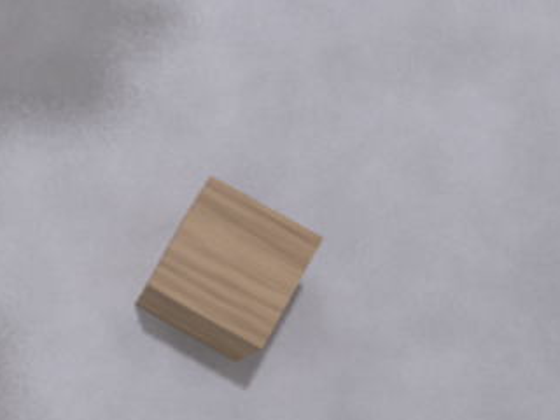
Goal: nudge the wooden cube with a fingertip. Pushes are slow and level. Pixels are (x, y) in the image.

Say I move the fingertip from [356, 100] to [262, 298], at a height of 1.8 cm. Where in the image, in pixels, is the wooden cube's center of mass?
[223, 273]

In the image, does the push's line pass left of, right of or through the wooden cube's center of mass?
Right of it

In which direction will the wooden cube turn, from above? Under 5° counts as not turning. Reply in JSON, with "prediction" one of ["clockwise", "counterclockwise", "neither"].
{"prediction": "clockwise"}
